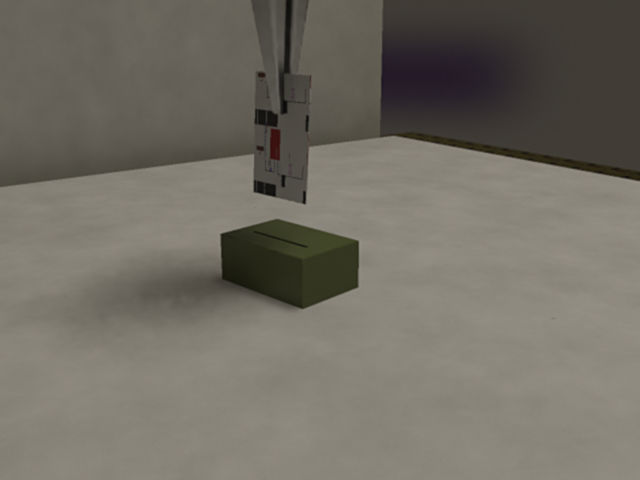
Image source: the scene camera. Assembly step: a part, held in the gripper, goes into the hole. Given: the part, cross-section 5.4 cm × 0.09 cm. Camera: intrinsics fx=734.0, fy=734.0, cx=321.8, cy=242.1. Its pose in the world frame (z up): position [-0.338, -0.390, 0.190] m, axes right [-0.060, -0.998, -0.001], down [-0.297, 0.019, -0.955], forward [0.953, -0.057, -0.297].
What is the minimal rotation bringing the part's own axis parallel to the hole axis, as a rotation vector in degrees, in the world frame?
[-3, -3, 0]

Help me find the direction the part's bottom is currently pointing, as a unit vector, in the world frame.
[-0.05, 0.05, -1.00]

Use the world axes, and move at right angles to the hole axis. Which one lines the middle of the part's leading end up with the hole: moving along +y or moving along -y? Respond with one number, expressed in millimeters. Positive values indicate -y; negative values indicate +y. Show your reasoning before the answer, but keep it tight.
Move right ≈ -0.1 mm, along [0.00, -1.00, 0.00]
Move farther from the camera ≈ -0.1 mm, along [1.00, 0.00, 0.00]
y: -0.1 × -1.0 + -0.1 × 0.0 = 0.1 mm
Answer: -0.1

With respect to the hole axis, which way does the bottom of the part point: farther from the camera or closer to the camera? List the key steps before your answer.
If it were straight, the part would be seen about 76° from end-on
It's seen about 79° from end-on
Its rear end leans 79 - 76 = 3° farther from the camera, so its bottom points closer to the camera
Answer: closer

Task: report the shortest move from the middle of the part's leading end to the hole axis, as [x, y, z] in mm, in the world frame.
[-0.1, 0.1, 0.0]

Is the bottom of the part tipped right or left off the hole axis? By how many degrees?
left, 3°

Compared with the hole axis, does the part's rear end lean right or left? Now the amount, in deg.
right, 3°

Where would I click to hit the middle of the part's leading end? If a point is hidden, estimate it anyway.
[279, 198]

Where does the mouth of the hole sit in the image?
[279, 239]

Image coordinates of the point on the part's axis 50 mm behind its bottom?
[281, 126]

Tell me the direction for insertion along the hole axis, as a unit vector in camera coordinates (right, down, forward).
[0.00, 0.95, 0.30]

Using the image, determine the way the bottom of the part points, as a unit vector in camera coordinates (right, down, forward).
[-0.04, 0.97, 0.25]

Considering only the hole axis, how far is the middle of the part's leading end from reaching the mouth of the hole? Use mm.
30.1 mm

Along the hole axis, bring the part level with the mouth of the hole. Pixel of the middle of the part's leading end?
[279, 239]

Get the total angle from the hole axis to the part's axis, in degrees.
4°
